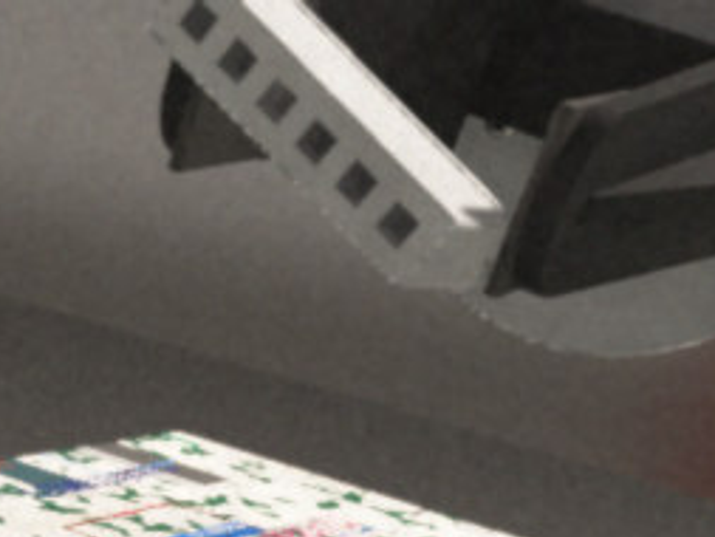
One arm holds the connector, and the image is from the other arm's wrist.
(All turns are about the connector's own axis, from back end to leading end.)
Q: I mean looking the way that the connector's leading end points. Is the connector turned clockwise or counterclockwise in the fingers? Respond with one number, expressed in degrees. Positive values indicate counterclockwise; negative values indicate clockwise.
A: 22
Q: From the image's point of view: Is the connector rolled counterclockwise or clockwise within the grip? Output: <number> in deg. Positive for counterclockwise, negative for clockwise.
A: -22
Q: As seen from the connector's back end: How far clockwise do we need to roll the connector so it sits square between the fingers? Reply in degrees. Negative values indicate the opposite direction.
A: 22
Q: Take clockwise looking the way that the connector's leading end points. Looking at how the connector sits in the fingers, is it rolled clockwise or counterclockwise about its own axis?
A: Counterclockwise
